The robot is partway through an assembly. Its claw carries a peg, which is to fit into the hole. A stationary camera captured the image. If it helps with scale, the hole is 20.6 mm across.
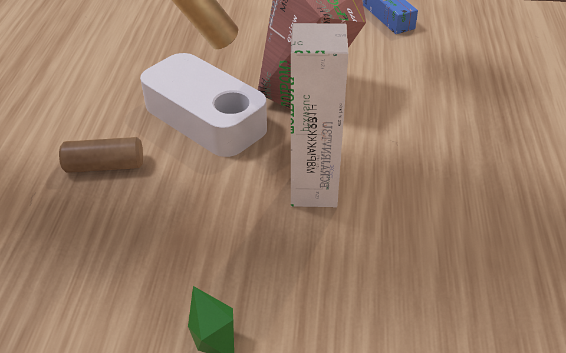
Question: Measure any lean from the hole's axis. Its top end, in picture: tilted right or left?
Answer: left

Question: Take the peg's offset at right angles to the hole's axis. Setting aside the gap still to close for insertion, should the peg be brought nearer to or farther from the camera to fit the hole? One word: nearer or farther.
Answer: farther

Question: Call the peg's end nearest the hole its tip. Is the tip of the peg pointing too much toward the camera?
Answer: No

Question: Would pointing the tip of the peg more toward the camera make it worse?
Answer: No
